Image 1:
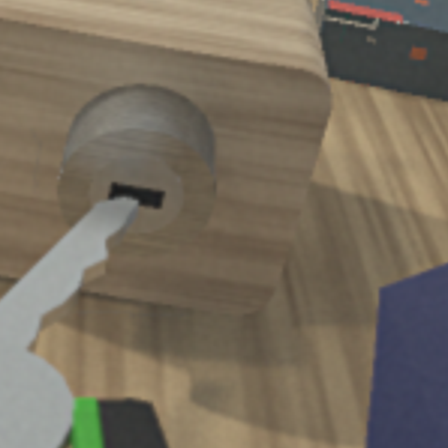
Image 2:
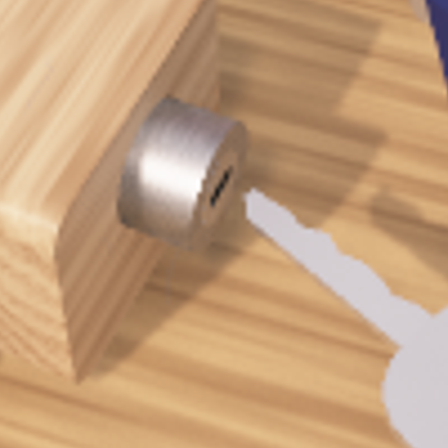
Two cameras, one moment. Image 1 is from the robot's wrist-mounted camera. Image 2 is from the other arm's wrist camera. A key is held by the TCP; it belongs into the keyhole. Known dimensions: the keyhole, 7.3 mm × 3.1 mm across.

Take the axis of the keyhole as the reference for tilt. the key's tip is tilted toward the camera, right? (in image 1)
no
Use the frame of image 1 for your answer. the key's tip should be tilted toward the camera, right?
yes
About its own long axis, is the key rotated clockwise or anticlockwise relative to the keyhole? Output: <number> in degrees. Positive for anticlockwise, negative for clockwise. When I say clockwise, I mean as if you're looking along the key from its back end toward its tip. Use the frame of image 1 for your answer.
6
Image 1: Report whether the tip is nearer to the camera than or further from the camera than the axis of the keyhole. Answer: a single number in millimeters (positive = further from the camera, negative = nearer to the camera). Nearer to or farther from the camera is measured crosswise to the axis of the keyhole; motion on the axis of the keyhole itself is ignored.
-1.8
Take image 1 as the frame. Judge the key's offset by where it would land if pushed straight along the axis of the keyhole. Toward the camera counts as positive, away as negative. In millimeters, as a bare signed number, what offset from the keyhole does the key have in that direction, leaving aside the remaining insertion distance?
1.8
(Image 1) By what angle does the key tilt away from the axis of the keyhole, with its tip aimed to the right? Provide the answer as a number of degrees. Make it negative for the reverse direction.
22
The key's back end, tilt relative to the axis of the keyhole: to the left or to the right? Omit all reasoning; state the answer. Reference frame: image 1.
left
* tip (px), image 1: [130, 207]
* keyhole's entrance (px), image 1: [136, 195]
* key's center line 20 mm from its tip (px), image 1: [57, 285]
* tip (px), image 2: [250, 196]
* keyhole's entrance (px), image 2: [219, 188]
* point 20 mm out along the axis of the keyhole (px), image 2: [342, 232]
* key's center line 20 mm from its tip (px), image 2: [346, 276]
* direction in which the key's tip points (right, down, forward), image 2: [-0.67, -0.58, 0.45]
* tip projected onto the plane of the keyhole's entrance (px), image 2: [217, 184]
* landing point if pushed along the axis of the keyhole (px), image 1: [133, 184]
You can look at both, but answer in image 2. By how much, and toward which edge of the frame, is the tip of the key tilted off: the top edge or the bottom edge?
18° toward the top edge
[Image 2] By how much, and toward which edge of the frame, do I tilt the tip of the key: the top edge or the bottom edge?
18° toward the bottom edge
